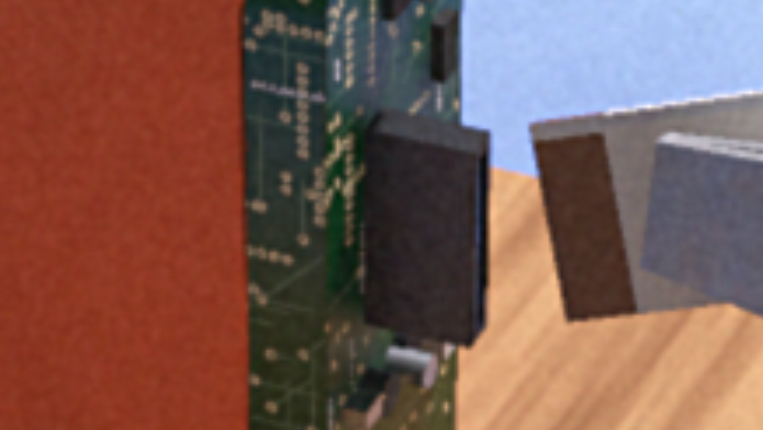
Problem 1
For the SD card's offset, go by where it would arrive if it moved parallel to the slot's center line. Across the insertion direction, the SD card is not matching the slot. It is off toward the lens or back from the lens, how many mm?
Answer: Back from the lens, 5 mm.

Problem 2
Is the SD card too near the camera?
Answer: No

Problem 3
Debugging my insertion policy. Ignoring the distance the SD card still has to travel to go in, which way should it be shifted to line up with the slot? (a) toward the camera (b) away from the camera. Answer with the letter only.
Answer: a

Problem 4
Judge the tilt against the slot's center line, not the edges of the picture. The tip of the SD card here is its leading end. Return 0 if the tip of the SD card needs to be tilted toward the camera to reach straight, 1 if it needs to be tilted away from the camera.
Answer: 0

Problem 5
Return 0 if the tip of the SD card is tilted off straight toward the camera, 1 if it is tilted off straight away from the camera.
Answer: 1

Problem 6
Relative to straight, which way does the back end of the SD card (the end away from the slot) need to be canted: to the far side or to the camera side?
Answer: Far side

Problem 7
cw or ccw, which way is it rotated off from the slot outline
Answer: cw

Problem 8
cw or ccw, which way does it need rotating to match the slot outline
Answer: ccw

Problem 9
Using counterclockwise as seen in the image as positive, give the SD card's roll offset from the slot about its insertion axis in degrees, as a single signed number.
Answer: -18

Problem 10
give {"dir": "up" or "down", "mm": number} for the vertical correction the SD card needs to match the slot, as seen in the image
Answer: {"dir": "down", "mm": 4}

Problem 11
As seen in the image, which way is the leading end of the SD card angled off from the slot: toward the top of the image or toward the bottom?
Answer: bottom
